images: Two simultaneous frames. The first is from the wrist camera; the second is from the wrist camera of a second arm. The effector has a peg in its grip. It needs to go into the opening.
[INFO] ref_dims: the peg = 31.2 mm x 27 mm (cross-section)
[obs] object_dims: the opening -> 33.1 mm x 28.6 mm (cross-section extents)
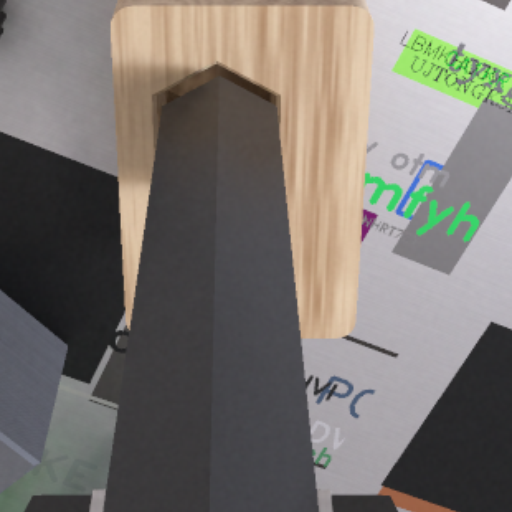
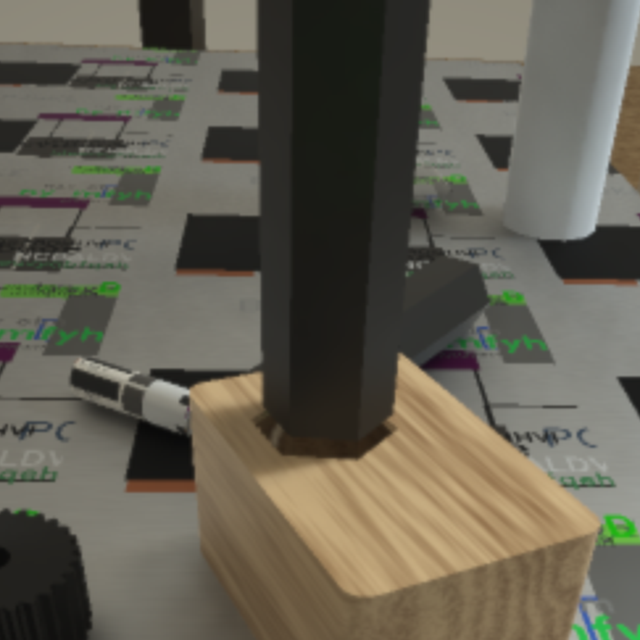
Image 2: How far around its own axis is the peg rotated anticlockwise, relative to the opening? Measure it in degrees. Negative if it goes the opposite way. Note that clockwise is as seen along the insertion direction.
0
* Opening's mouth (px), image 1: (216, 128)
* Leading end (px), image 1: (219, 135)
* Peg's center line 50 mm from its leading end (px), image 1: (217, 249)
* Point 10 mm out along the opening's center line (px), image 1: (216, 147)
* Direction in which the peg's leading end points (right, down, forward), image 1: [0.00, -0.42, 0.91]
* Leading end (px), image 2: (327, 409)
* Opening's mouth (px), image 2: (324, 424)
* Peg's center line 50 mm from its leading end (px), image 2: (336, 184)
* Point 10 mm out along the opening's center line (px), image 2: (325, 385)
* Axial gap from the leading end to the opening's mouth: 3.8 mm
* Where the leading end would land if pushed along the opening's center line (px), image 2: (327, 424)
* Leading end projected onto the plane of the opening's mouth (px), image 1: (219, 129)
